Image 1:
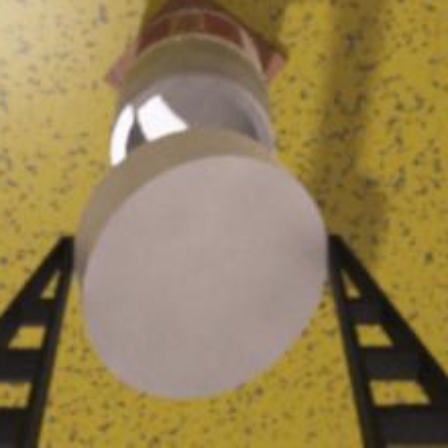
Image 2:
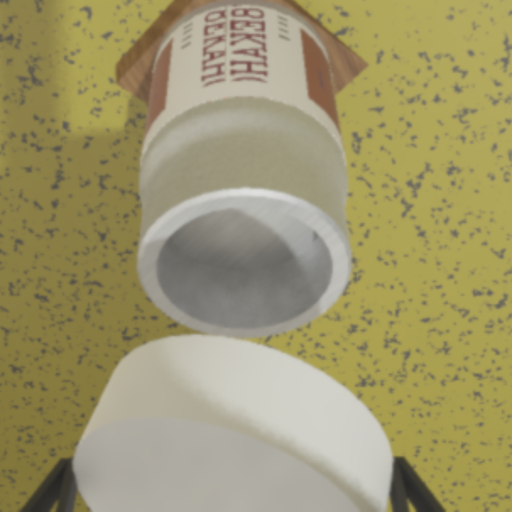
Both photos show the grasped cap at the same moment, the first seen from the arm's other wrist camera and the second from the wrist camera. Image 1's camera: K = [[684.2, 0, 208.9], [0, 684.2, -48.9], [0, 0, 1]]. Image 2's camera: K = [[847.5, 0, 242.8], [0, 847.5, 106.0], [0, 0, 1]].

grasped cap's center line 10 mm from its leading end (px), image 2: (229, 486)
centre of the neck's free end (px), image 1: (192, 153)
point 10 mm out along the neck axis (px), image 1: (191, 169)
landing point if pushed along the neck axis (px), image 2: (244, 265)
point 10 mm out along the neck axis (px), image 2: (245, 309)
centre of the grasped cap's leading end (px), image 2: (246, 432)

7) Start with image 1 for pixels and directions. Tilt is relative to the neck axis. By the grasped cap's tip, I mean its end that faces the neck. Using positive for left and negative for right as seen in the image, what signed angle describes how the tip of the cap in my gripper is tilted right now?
17°
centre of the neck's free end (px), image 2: (244, 271)
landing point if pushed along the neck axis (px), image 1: (192, 160)
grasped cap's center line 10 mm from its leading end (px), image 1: (203, 263)
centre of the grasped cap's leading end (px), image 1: (190, 238)
